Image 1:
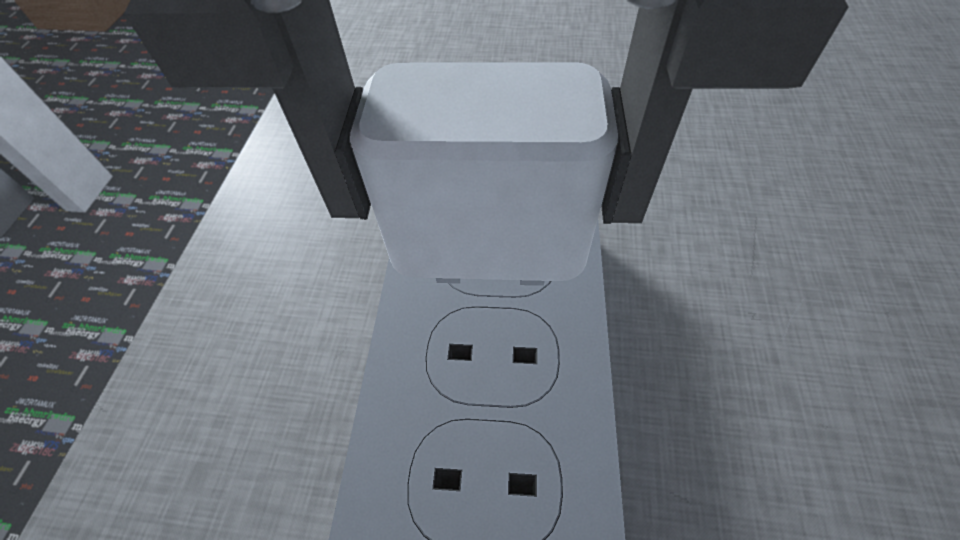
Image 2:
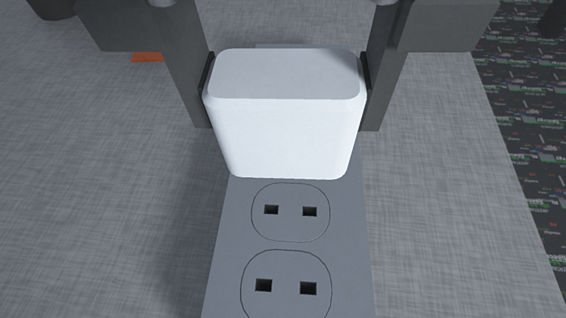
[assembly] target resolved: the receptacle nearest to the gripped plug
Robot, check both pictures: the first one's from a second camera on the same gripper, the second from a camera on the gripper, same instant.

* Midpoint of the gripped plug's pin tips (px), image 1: (490, 278)
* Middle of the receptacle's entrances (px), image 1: (492, 353)
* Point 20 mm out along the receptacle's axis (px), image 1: (491, 326)
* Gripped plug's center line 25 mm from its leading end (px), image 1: (487, 218)
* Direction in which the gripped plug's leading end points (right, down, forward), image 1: [0.04, 0.56, 0.83]
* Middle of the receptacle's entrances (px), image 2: (290, 210)
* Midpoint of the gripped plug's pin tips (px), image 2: (288, 175)
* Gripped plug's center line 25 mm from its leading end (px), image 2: (286, 141)
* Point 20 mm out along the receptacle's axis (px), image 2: (289, 194)
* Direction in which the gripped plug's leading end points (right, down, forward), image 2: [0.04, 0.56, 0.83]
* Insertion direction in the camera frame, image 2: [0.04, 0.56, 0.83]
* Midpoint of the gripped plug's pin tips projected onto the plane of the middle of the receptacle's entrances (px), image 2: (290, 214)
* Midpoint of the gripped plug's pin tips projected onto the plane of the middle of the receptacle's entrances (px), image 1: (492, 347)
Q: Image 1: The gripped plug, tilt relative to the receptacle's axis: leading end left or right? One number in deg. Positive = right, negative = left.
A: 0
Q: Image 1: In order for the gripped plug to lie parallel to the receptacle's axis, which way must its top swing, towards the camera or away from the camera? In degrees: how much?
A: 0°
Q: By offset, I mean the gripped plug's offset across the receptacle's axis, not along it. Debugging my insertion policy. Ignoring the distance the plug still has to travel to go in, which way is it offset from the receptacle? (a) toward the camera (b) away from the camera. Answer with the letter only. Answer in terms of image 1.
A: b
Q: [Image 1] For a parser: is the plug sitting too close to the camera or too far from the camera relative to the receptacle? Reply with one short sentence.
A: It is too far from the camera.
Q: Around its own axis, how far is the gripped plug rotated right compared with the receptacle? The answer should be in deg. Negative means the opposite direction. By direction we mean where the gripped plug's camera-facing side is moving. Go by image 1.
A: 1
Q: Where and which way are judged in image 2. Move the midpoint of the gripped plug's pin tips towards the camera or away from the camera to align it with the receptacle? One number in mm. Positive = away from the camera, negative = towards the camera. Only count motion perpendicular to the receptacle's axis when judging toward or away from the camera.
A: 2
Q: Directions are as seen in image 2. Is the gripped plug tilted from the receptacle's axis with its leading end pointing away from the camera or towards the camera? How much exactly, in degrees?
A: 0°
